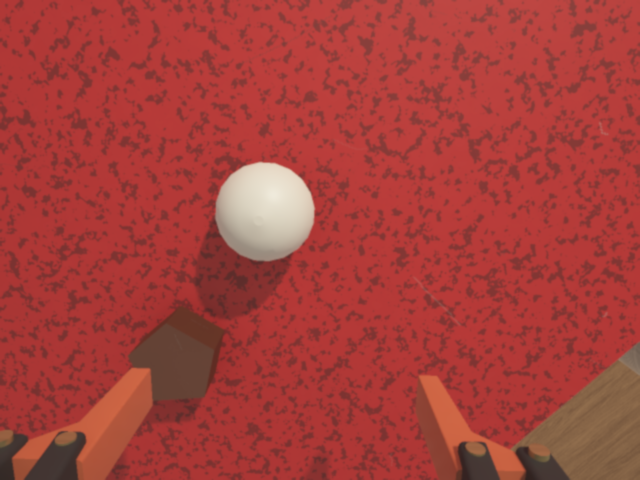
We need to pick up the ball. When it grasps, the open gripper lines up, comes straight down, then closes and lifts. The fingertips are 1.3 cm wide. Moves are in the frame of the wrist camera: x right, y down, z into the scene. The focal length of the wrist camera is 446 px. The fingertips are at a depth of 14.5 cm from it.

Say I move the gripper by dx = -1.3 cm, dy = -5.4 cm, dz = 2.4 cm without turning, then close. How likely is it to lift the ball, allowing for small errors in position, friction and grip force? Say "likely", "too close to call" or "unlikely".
likely

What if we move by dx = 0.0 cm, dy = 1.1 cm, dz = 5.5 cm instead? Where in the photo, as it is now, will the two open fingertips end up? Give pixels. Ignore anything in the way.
[197, 371] and [390, 376]

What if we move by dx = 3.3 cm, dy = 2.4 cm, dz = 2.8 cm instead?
[264, 424] and [485, 429]
